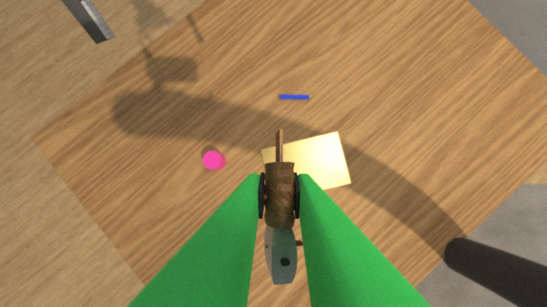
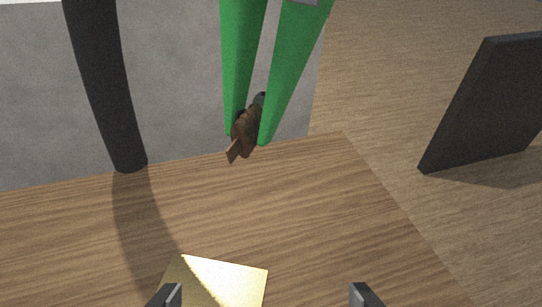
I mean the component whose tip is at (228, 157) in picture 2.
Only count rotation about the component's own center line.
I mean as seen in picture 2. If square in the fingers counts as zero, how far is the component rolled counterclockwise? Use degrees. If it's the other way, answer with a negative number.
11
